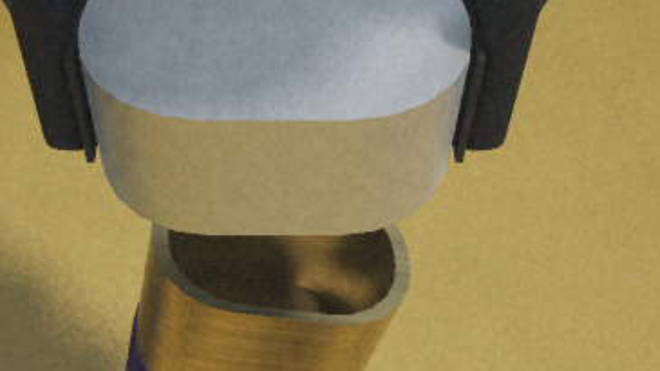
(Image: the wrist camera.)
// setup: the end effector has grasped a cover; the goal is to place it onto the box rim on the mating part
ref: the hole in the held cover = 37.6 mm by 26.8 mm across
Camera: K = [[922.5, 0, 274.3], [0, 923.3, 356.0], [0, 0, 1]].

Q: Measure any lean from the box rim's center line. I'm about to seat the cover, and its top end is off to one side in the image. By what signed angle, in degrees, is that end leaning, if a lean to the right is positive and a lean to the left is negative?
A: -12°
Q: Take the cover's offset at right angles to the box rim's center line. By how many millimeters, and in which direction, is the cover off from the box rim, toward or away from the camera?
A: 2.5 mm toward the camera
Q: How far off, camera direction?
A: 2.5 mm too close to the camera.
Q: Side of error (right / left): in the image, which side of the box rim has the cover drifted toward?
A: Left
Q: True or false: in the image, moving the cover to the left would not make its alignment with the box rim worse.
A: False
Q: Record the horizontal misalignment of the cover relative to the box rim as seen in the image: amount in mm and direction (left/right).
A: 4.9 mm left
